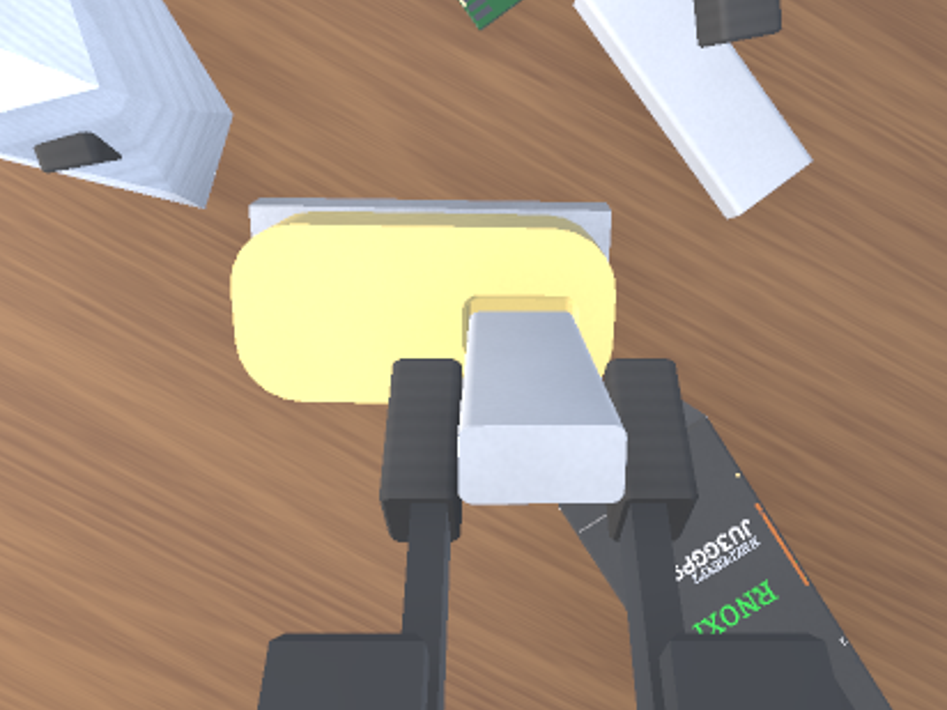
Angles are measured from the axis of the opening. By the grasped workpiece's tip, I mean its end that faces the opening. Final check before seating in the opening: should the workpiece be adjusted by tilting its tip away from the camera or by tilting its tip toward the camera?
It should be adjusted by tilting its tip 2° toward the camera.
